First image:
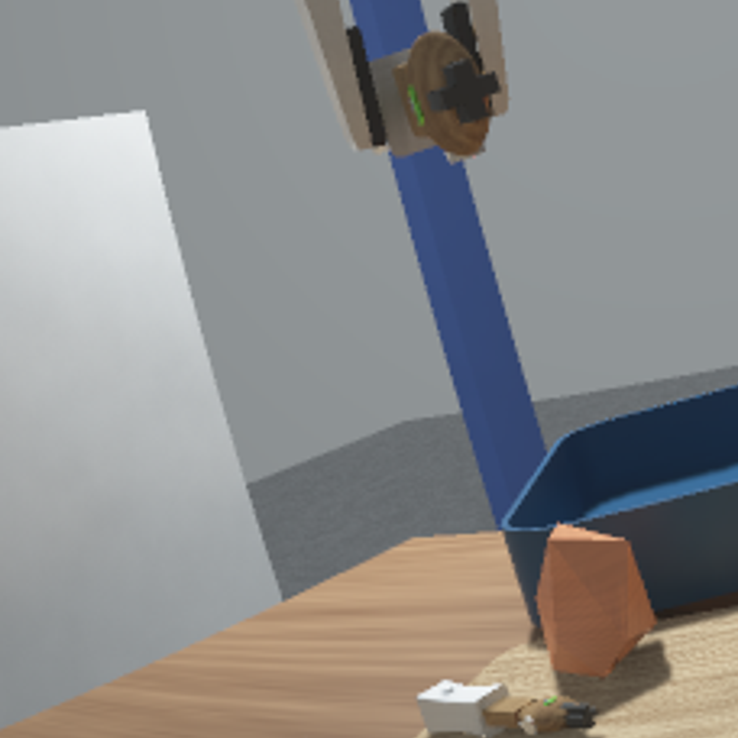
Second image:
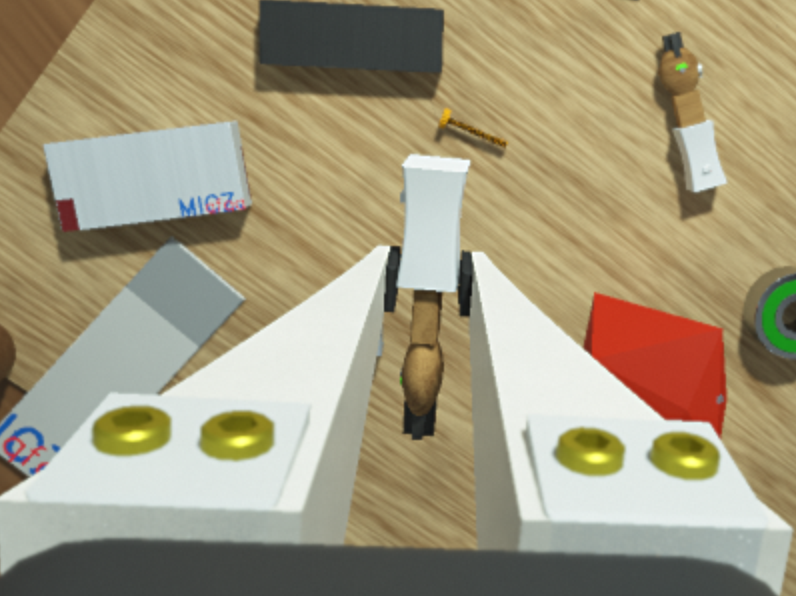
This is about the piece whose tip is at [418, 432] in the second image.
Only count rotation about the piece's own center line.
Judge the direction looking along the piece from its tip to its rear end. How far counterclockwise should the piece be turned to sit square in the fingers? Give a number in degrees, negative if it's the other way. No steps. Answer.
-5

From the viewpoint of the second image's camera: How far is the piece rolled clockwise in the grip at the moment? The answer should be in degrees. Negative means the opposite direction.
5

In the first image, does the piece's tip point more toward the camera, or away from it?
toward
